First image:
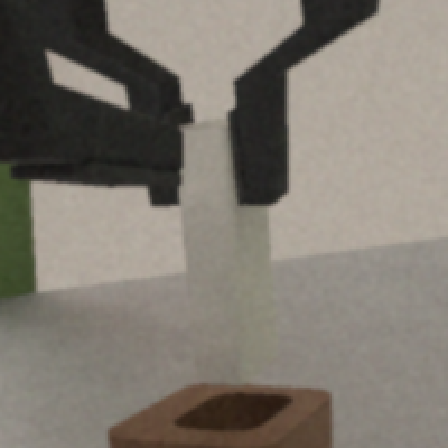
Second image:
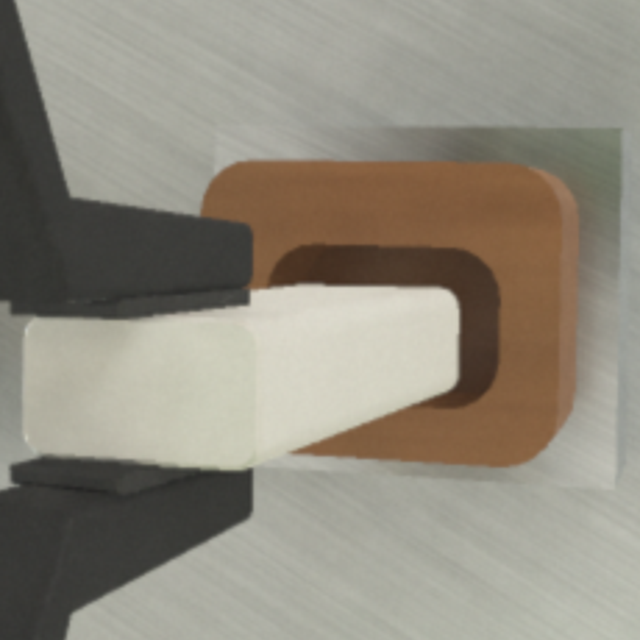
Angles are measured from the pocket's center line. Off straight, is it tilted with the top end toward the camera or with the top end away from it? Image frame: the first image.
Top toward
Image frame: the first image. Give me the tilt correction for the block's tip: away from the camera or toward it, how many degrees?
Toward the camera, 5.5°
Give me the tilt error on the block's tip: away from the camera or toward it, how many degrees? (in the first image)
Away from the camera, 5.5°
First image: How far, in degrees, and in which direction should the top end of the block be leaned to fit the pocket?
2.3° to the right
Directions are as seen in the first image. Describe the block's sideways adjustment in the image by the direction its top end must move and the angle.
Right, 2.3°
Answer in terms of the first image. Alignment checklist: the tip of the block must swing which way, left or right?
left
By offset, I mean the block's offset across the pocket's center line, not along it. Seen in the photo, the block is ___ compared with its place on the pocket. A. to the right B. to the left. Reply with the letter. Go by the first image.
A
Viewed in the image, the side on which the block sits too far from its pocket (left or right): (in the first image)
Right
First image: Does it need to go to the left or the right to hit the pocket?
left
